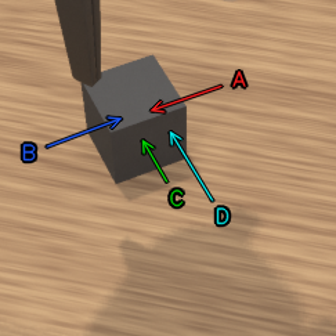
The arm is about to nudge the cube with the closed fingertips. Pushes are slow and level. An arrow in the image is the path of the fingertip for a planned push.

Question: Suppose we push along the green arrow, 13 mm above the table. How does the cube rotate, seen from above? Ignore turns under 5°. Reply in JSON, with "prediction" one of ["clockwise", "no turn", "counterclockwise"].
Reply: {"prediction": "no turn"}
